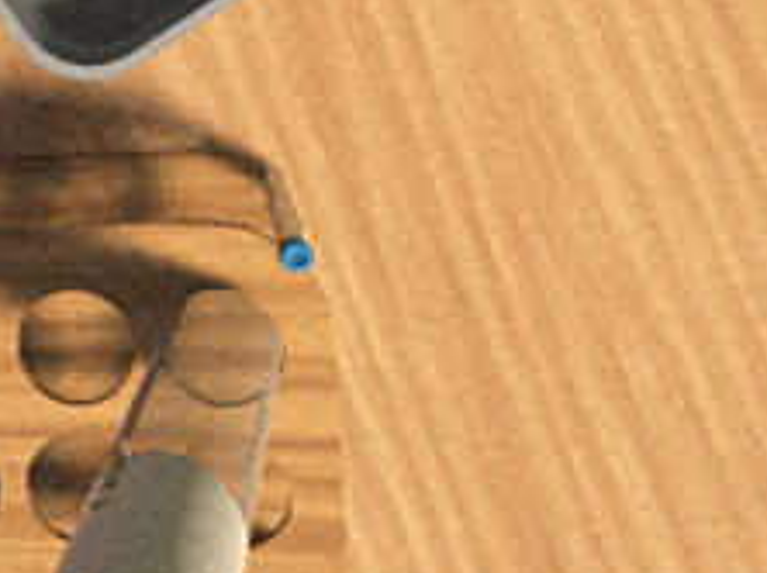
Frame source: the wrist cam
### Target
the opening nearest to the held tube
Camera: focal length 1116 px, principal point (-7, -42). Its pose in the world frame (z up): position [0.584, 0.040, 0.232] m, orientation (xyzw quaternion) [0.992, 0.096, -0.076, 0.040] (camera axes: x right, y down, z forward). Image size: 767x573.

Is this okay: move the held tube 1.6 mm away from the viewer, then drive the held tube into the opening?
No. Tilt the held tube's back end 10° to the right, pivoting on its tip. Then make that move, and push it straight in.

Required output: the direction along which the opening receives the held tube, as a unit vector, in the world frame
[0.00, 0.00, -1.00]

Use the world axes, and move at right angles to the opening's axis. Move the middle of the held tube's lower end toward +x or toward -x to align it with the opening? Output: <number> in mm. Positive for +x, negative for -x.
0.3

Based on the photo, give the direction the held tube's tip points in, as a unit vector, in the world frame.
[0.16, 0.05, -0.99]

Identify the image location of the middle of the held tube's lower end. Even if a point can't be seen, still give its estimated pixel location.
(223, 343)

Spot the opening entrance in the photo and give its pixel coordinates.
(222, 348)

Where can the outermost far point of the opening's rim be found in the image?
(229, 407)

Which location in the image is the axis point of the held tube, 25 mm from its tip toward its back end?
(201, 414)

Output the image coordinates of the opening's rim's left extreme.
(162, 351)

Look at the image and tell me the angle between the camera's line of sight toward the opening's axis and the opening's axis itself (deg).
23°

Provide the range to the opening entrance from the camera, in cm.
19.7 cm

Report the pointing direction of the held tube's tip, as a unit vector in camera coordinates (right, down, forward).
[0.32, -0.08, 0.94]

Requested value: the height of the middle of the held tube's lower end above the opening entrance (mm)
1.6 mm

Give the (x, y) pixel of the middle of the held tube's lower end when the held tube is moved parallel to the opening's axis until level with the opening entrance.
(223, 339)
